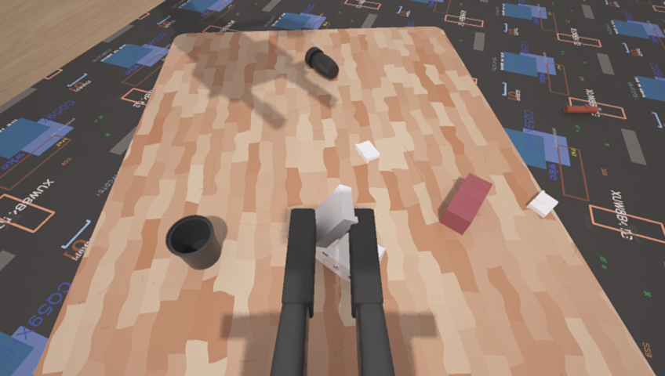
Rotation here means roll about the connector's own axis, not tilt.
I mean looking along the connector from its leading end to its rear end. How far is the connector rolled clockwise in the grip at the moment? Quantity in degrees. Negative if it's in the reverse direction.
-30
